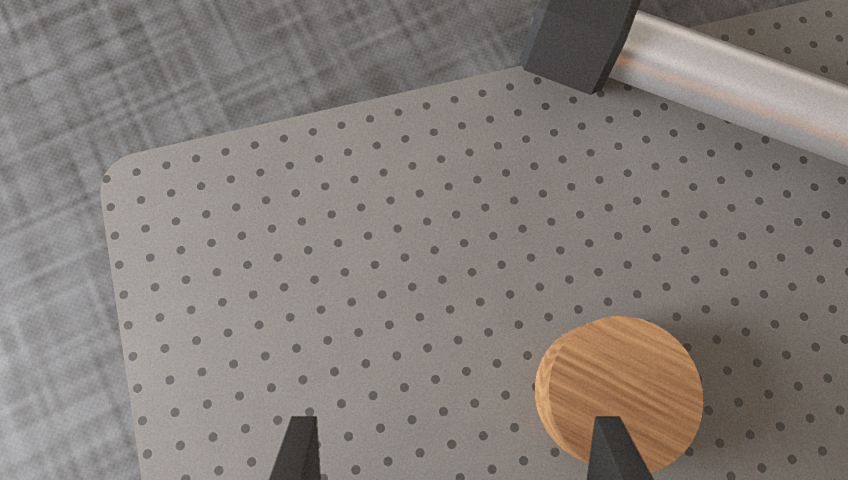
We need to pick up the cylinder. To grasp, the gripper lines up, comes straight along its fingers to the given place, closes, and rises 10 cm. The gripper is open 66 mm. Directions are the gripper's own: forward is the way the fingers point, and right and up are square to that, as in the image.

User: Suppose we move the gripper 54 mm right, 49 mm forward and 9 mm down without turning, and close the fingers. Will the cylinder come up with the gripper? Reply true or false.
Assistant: true

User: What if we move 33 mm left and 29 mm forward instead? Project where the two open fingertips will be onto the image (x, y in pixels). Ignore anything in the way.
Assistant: (216, 380) and (447, 380)

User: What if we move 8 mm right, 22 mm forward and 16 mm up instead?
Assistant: (359, 344) and (607, 344)

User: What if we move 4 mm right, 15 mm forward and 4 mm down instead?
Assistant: (342, 424) and (589, 424)

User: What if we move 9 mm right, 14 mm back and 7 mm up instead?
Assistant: (348, 468) and (650, 468)

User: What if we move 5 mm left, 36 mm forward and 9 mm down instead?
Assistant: (322, 394) and (541, 394)

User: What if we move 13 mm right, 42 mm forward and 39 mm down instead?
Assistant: (382, 458) and (583, 458)
